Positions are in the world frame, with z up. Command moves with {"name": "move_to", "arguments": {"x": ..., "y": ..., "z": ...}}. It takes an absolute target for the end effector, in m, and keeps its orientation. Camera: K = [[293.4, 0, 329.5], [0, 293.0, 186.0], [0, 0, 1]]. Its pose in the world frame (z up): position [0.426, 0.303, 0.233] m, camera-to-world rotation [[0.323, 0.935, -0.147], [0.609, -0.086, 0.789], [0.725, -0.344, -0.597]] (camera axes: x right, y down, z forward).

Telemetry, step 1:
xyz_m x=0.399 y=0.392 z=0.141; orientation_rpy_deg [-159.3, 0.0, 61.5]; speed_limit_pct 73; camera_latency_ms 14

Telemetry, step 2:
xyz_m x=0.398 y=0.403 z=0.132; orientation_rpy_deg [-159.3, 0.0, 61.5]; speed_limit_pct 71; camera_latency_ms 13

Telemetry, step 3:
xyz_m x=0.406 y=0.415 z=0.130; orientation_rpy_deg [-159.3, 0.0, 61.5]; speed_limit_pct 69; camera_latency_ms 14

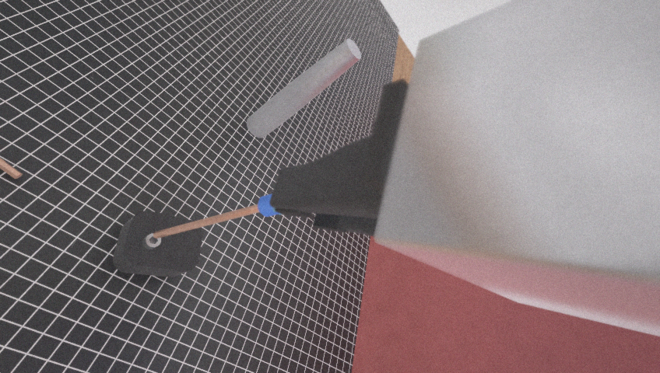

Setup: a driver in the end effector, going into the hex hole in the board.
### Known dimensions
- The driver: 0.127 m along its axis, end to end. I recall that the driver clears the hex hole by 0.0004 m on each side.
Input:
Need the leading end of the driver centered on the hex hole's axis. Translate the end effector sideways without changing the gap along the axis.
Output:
{"name": "move_to", "arguments": {"x": 0.408, "y": 0.416, "z": 0.130}}
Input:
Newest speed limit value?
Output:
69%
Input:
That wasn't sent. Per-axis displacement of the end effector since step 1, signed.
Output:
x=0.007 y=0.023 z=-0.011
